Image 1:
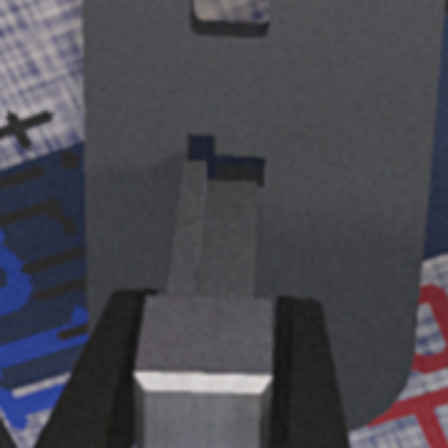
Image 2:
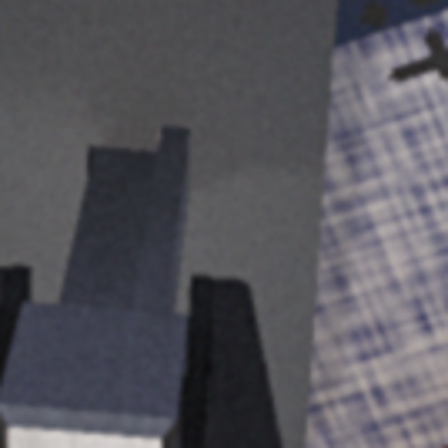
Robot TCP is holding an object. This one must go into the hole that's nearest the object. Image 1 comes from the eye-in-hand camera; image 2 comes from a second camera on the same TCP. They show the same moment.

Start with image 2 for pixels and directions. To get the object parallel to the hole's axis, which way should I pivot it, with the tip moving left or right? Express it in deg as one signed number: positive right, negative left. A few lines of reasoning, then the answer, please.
Tip at [142, 162]
30 mm back along its center line: [102, 385]
If it were straight, that would be at [117, 387]
The difference has a component of 14.6 px left
At about 13.02 px/mm, that's 14.6 / 13.02 = 1.1 mm
Its rear end leans asin(1.1 / 30) = 2° that way, so its tip points right
So: -2

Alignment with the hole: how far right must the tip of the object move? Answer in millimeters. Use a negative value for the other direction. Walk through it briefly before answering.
Tip at [142, 162], hole at [138, 167]
Gap along the axis ≈ 1.9 mm
Pushed straight in, it lands at [143, 151]
Its miss has a component of 3.6 px right
Scale that way ≈ 10.43 px/mm
Offset = 3.6 / 10.43 = 0.3 mm
So: -0.3

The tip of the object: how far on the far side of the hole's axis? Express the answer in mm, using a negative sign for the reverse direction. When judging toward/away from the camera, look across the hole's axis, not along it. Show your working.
Image 2: tip at [142, 162], hole at [138, 167]
Image 1: tip at [220, 190], hole at [226, 170]
Let g be the gap along the axis, d the offset away from image 2's camera, and s the offset to the right in image 2
s ≈ 0.3 mm
In image 2 it looks -0.5 mm out along the axis: 0.56 g + 0.83 d = -0.5
In image 1 it looks 2.5 mm out along the axis: 0.53 g - 0.85 d + 0.02 s = 2.5
Solving: g = 1.8 mm, d = -1.8 mm
So: -1.8
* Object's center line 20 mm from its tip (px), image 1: [213, 292]
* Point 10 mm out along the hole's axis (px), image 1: [219, 215]
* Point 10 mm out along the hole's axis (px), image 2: [130, 231]
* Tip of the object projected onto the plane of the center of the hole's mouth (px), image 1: [222, 182]

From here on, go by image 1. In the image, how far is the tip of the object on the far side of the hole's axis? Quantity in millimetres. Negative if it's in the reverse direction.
+1.8

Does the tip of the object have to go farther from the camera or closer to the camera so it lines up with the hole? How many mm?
1.8 mm closer
